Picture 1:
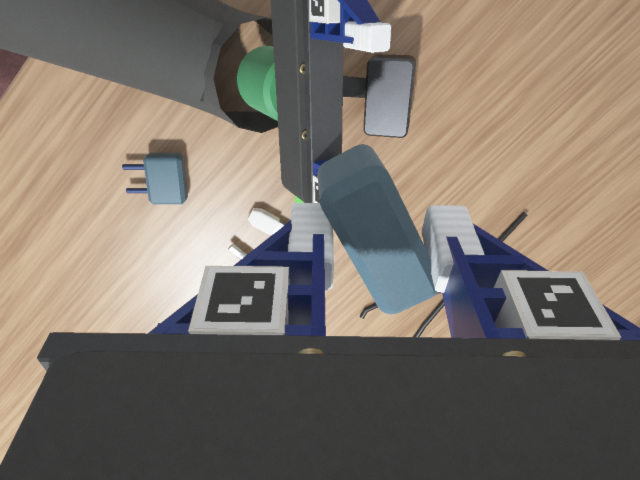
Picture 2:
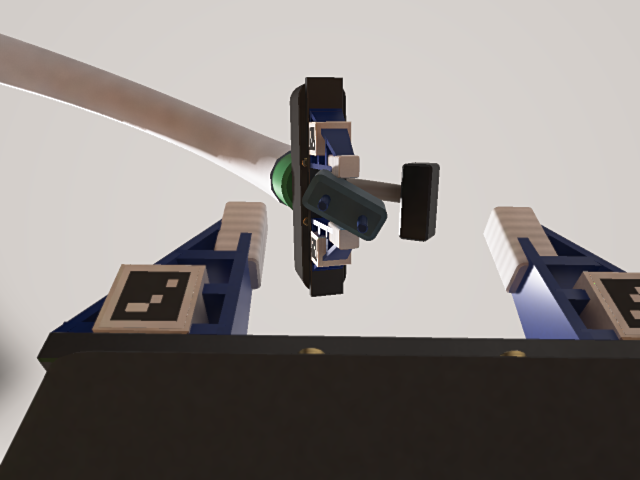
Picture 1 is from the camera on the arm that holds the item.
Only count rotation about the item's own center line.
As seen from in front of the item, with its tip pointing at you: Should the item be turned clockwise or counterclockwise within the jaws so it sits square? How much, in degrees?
30° counterclockwise

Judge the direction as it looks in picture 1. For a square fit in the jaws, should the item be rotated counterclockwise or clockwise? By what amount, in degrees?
30° clockwise
